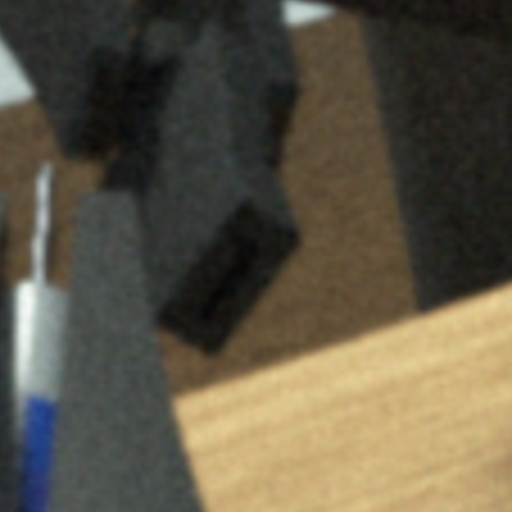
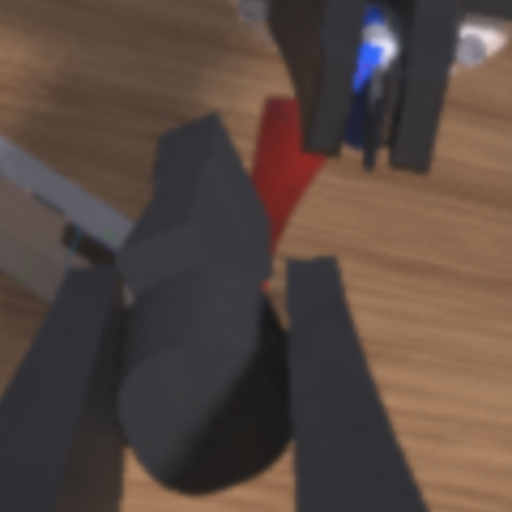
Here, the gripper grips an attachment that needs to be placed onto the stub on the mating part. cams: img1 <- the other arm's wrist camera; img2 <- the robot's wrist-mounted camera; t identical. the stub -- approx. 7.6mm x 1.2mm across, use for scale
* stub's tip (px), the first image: (48, 208)
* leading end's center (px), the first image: (228, 282)
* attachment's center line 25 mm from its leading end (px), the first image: (197, 177)
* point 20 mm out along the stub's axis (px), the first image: (56, 101)
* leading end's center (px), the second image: (215, 179)
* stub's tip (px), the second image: (375, 134)
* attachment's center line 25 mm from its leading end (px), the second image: (210, 273)
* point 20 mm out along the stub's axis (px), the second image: (377, 173)
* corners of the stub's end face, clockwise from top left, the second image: (376, 95), (388, 97), (373, 172), (361, 170)
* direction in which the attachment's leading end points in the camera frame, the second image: [-0.02, -0.21, 0.98]
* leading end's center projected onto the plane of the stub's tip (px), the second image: (215, 177)
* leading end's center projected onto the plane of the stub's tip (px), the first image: (228, 288)

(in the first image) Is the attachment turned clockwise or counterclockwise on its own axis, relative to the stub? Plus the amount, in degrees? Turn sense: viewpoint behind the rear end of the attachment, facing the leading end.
counterclockwise, 35°

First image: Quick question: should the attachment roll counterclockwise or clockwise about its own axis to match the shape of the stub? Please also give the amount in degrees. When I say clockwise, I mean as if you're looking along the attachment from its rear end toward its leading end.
clockwise, 35°

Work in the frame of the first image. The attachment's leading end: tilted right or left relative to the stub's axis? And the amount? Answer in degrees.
right, 4°

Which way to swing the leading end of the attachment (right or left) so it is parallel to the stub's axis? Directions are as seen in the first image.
left

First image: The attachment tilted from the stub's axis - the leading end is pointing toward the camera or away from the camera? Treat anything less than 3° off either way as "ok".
toward

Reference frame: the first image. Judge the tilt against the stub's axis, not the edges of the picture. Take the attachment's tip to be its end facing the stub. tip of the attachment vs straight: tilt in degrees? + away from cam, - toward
-7°

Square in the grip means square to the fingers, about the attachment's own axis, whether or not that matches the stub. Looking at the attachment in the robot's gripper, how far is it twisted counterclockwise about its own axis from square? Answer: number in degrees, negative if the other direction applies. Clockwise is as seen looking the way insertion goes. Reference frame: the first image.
+22

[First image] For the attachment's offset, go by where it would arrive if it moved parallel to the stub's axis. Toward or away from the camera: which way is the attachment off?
Away from the camera

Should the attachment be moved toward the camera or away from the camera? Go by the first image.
toward the camera

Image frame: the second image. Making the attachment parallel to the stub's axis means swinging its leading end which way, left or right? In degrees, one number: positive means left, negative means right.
-3
